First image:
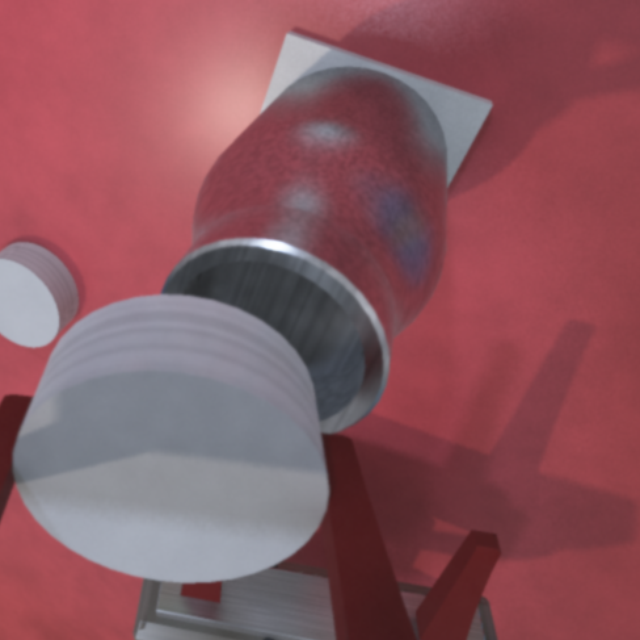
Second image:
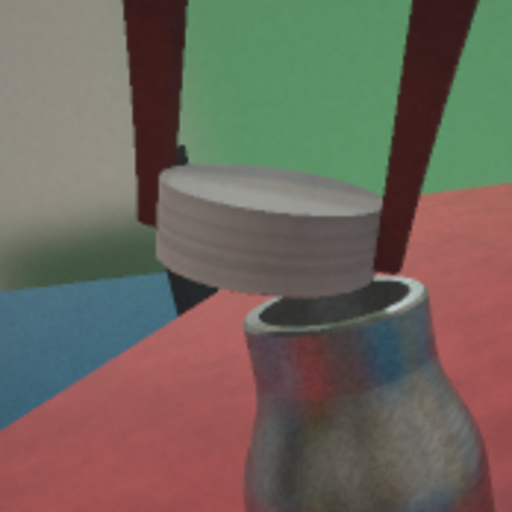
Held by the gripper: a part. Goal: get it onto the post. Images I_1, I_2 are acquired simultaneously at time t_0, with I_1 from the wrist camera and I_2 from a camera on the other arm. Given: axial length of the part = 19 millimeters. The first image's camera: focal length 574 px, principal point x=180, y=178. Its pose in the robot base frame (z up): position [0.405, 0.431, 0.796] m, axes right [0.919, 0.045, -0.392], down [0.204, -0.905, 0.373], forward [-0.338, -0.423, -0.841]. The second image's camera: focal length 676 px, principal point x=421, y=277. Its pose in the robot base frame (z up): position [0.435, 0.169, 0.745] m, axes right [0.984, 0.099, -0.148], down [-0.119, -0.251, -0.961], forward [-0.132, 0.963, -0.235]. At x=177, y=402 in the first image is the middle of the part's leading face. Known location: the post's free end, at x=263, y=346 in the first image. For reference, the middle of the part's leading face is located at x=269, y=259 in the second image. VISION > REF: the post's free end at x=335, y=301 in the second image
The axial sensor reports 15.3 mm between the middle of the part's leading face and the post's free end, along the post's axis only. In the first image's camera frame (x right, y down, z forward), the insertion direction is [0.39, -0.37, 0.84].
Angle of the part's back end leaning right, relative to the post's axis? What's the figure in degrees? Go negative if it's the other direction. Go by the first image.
17.9
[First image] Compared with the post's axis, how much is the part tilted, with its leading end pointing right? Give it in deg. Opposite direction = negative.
-17.9
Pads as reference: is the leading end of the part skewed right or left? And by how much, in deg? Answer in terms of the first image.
0.0°
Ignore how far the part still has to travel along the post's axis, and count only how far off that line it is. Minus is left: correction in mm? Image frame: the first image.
10.7 mm
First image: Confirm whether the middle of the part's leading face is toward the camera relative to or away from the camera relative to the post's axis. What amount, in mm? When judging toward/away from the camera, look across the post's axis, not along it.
away, 11.2 mm
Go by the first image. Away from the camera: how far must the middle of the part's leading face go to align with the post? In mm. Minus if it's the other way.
-11.2
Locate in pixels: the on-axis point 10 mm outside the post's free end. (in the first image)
x=250, y=377
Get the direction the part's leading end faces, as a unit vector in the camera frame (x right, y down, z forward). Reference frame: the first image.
[0.09, -0.44, 0.89]
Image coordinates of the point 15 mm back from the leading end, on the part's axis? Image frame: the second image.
x=275, y=203
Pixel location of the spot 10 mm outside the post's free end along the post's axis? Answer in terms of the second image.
x=329, y=266
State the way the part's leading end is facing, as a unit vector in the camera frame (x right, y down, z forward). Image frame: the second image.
[-0.16, 0.94, 0.29]
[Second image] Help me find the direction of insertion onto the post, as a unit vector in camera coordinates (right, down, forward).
[0.15, 0.96, 0.24]
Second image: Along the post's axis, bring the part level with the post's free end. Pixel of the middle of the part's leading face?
x=281, y=315
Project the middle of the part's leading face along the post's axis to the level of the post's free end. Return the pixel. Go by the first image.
x=204, y=356
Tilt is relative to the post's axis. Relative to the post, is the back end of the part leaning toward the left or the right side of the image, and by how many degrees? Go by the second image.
Toward the right side, 16.8 degrees
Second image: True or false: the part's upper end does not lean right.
false
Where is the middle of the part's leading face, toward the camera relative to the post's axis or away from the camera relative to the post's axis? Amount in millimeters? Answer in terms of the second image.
toward, 3.5 mm
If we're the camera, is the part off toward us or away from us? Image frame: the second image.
toward us
